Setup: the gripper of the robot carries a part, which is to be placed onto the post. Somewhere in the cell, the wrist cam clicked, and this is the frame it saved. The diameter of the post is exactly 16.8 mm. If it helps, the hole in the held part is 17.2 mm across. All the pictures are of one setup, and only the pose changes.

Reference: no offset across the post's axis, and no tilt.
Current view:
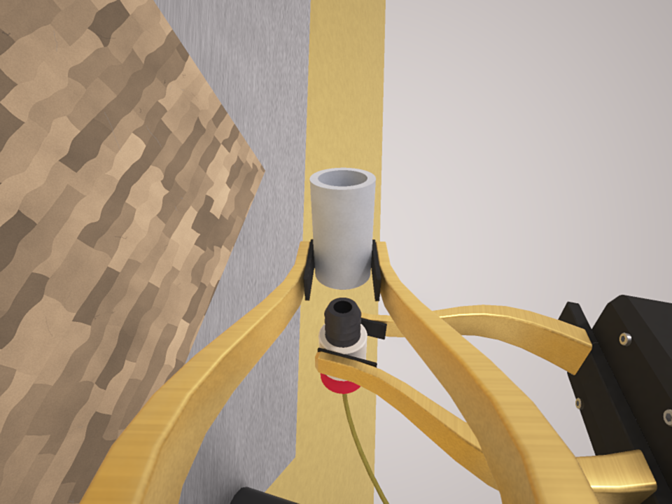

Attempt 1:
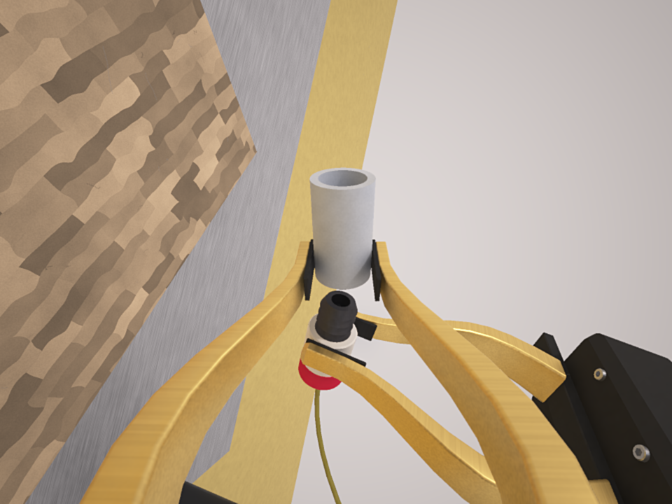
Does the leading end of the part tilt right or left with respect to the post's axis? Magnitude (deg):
12.3° right
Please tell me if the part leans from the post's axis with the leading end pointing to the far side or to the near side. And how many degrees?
2.7° to the far side
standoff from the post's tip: 12 mm

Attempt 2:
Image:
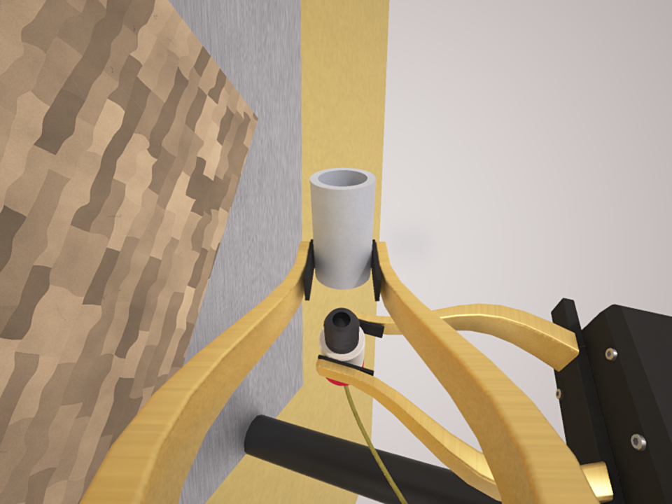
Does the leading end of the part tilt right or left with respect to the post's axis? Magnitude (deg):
0.8° left
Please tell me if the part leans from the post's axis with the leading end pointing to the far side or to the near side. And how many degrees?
13.3° to the near side
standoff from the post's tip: 25 mm

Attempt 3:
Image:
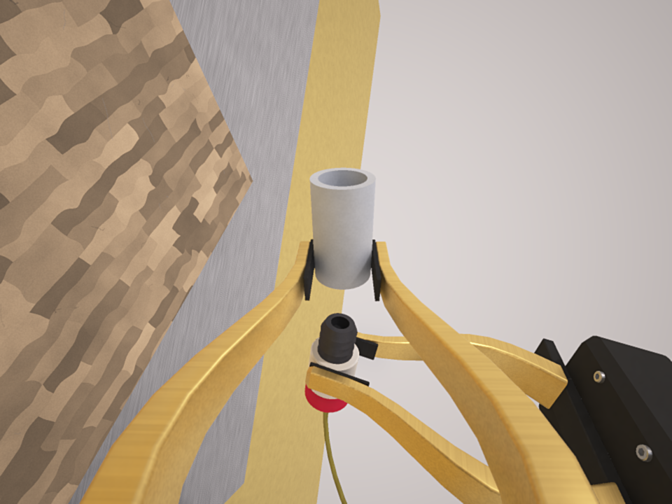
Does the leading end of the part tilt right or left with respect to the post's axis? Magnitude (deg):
8.0° right
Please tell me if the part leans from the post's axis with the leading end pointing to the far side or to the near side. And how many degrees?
5.0° to the far side
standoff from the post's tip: 24 mm

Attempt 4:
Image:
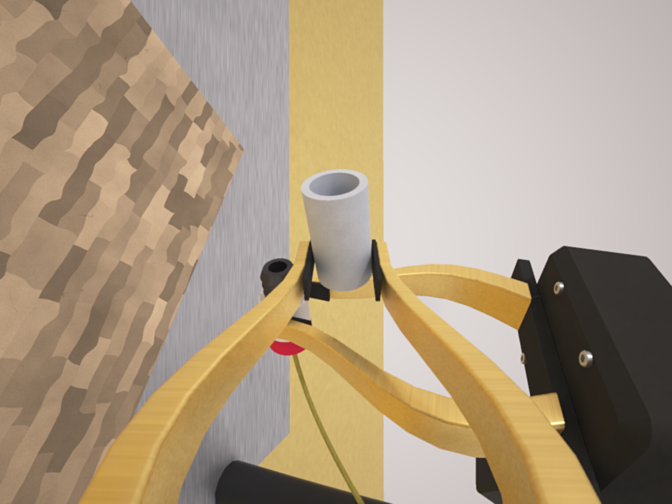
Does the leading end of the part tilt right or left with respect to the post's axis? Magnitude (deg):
3.8° right
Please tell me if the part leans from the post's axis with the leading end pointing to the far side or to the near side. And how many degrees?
3.4° to the far side
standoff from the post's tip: 1 mm

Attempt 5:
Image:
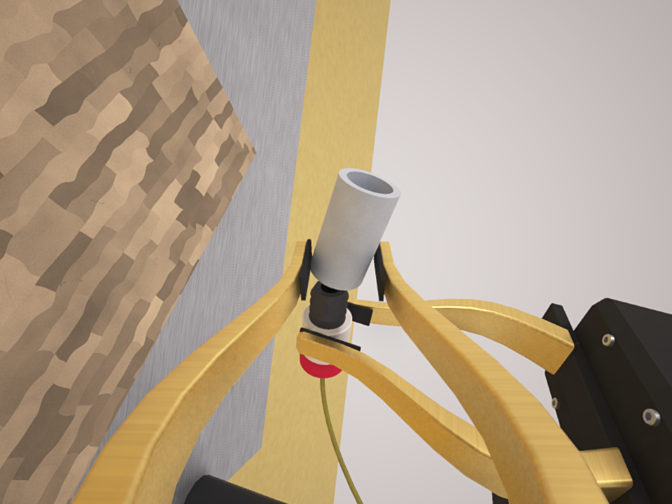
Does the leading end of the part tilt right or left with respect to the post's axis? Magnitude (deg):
11.6° left
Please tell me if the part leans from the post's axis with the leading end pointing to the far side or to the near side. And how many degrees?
0.0°
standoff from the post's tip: 8 mm
